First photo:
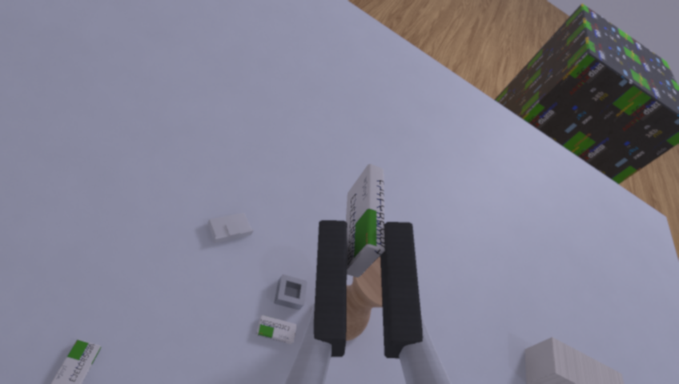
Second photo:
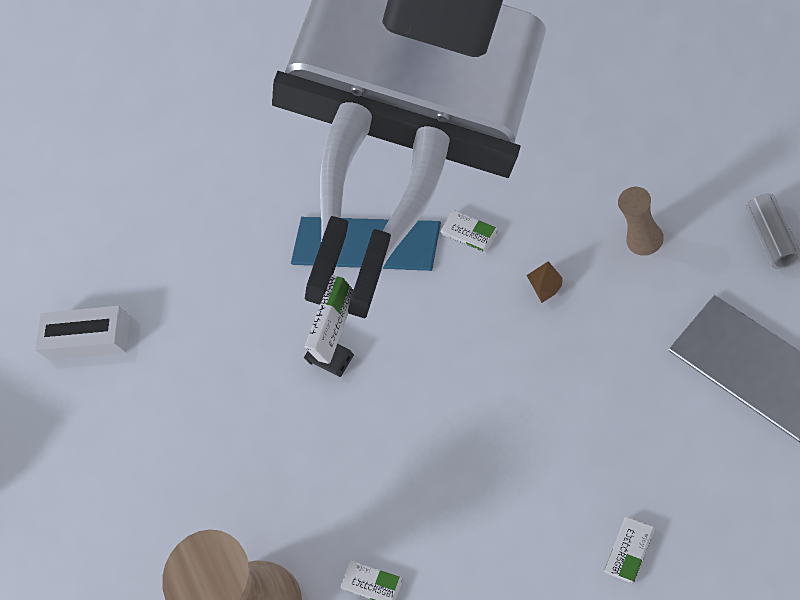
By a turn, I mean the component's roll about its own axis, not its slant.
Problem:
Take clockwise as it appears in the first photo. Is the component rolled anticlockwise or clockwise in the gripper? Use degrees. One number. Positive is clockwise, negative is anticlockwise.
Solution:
23
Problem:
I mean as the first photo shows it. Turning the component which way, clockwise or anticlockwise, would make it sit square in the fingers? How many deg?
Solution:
23° anticlockwise
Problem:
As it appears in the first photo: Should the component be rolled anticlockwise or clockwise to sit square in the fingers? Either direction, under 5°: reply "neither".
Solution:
anticlockwise
